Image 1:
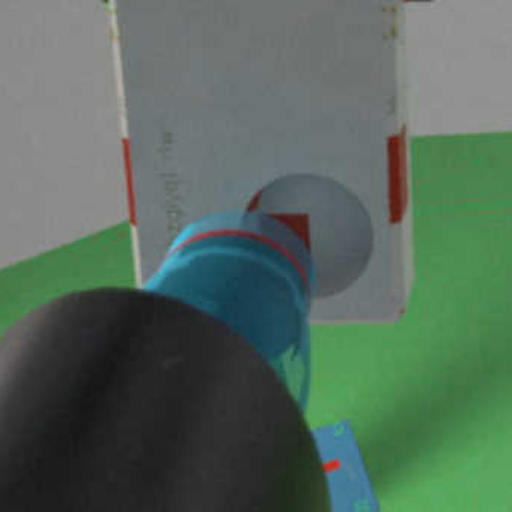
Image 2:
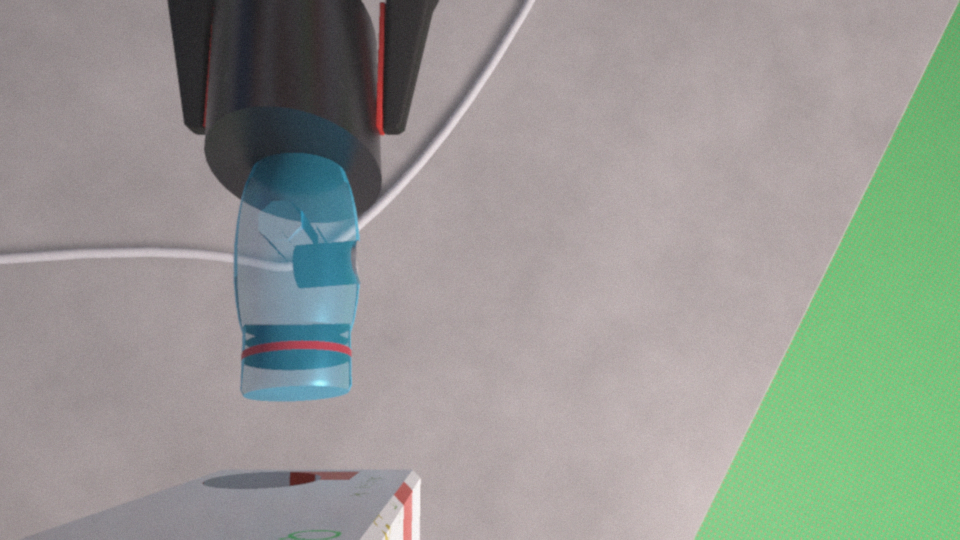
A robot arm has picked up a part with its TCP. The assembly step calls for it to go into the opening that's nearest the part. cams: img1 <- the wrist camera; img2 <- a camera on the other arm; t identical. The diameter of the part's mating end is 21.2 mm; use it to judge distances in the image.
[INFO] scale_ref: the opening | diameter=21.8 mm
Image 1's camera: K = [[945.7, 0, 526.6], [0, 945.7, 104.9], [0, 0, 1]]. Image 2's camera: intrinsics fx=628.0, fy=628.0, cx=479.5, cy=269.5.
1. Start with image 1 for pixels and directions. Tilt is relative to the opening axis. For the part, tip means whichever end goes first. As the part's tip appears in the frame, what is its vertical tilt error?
Tip tilted up
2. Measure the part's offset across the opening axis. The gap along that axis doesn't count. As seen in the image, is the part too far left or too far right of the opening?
Too far left
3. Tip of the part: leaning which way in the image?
Left
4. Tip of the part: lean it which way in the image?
Right
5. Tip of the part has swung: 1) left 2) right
1
